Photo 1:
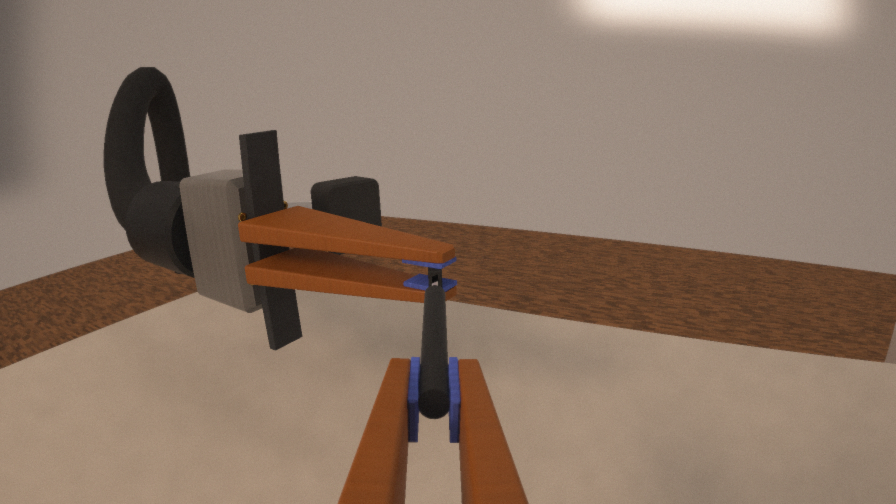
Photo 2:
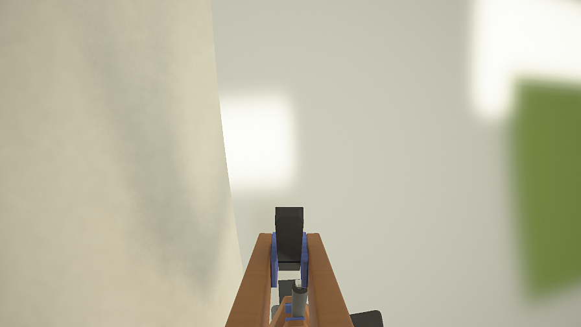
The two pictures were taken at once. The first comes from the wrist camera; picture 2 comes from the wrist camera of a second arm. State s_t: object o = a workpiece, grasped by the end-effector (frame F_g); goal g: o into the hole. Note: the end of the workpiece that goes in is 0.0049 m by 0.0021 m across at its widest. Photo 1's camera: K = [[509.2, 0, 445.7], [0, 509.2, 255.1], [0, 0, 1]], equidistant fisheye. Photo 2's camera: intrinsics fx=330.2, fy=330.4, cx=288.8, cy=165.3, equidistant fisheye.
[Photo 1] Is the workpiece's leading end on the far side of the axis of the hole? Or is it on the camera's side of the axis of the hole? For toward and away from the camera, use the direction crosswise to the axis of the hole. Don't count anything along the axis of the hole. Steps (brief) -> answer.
Photo 1: tip at (435, 287), hole at (435, 281)
Photo 2: tip at (301, 281), hole at (289, 264)
Let g be the gap along the axis, d the offset away from photo 1's camera, and s the offset to the right in photo 1
s ≈ 0.0 mm
In photo 1 it looks 2.3 mm out along the axis: 0.34 g + 0.94 d = 2.3
In photo 2 it looks 5.1 mm across the axis (right is positive): -1.0 d - 0.06 s = 5.1
Solving: g = 20.9 mm, d = -5.1 mm
Answer: camera's side
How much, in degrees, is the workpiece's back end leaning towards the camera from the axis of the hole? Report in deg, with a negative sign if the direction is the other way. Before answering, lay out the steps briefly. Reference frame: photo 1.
If it were straight, the workpiece would be seen about 21° from end-on
It's seen about 21° from end-on
Its back end leans 21 - 21 = 0°
Answer: 0
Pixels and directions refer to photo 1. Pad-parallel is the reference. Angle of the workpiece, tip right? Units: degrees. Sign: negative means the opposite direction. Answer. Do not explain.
0
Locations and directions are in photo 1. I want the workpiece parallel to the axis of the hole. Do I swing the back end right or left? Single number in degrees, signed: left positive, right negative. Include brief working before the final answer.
Tip at (435, 287)
50 mm back along its center line: (434, 360)
If it were straight, that would be at (434, 360)
The difference has a component of 0.2 px right
At about 4.08 px/mm, that's 0.2 / 4.08 = 0.0 mm
Its back end leans asin(0.0 / 50) = 0° that way
Answer: 0
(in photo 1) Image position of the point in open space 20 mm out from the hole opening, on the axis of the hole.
(434, 301)
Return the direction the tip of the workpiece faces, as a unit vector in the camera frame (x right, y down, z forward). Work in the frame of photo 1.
[-0.02, -0.30, 0.95]
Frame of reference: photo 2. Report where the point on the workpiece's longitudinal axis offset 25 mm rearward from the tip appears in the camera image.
(299, 297)
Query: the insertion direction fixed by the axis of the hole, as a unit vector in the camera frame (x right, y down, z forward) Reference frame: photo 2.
[0.00, -0.63, -0.78]
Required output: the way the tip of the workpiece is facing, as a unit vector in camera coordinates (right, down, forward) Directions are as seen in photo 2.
[0.00, -0.63, -0.78]
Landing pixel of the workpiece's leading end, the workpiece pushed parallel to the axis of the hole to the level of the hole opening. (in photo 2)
(302, 264)
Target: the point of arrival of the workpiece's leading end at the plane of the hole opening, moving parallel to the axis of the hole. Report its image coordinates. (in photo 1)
(435, 268)
